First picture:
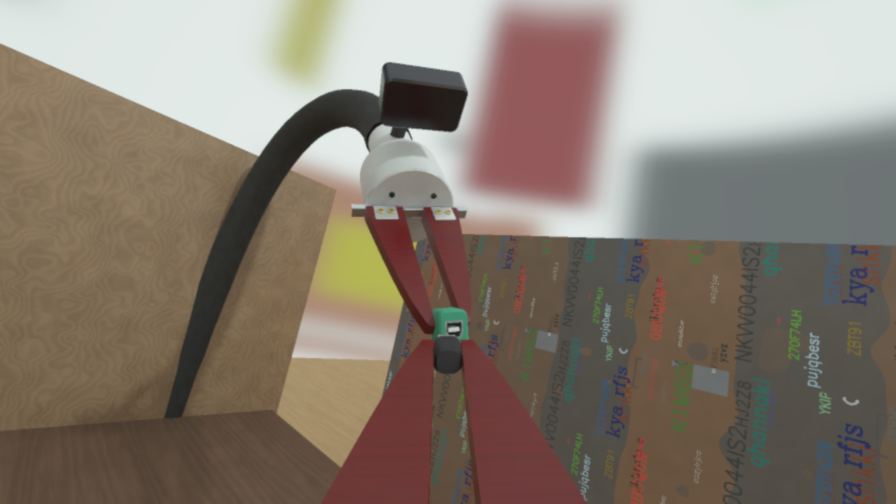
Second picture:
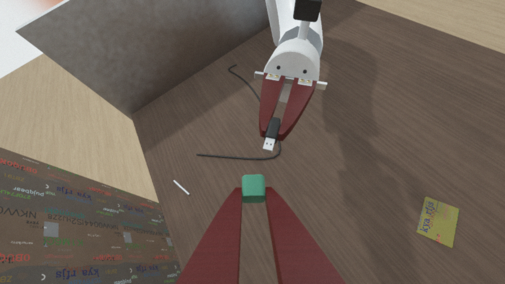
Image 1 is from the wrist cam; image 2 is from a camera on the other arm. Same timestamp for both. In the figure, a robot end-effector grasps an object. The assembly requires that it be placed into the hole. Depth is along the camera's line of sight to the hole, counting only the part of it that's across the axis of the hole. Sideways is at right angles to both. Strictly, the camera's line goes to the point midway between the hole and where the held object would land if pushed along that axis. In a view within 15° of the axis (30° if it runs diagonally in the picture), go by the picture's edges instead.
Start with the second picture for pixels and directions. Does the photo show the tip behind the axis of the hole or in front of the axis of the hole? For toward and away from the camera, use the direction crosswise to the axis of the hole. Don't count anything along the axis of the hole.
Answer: behind
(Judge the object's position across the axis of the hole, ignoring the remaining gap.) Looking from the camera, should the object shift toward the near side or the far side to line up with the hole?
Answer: Near side
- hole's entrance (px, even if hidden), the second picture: (253, 179)
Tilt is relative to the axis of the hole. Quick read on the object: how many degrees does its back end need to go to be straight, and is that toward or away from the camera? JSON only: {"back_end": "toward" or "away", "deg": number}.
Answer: {"back_end": "toward", "deg": 2}
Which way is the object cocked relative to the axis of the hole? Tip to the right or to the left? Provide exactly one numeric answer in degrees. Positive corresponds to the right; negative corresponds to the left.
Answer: -17
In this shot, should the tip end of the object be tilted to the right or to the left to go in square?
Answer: It should be tilted to the right.
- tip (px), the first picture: (446, 342)
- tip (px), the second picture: (267, 151)
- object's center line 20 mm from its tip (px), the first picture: (447, 352)
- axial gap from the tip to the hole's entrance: 24.9 mm
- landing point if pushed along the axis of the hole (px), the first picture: (432, 334)
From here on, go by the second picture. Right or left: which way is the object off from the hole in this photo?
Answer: It's off to the right.
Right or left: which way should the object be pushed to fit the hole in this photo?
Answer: It should be pushed to the left.
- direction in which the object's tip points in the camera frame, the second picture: [-0.27, 0.82, -0.51]
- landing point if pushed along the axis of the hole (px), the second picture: (269, 179)
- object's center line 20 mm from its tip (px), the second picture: (272, 133)
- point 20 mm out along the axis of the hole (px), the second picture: (252, 156)
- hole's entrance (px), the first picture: (454, 329)
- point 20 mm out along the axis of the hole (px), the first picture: (467, 335)
